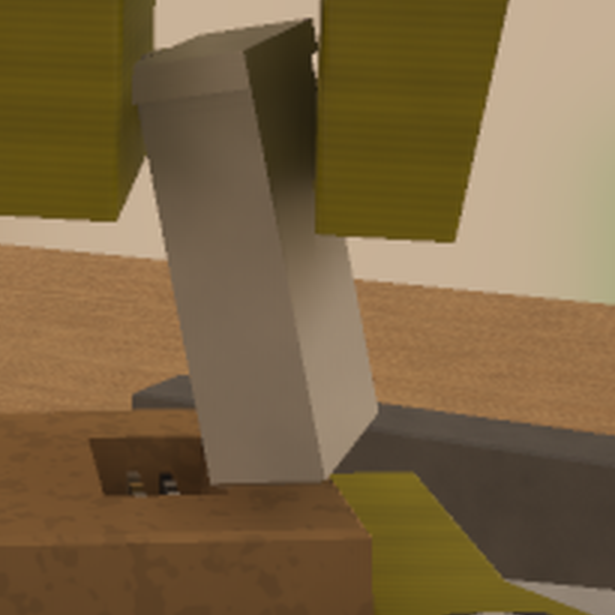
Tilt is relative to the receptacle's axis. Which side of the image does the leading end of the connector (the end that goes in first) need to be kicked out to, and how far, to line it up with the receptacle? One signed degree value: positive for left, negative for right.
10°
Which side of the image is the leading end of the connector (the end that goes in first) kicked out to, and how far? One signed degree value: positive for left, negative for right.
-10°
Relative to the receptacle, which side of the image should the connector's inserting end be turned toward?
Left
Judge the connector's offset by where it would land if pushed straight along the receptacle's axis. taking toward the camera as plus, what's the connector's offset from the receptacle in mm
+5.0 mm
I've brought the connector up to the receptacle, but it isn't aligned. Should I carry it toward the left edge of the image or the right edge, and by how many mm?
The left edge, 8.2 mm
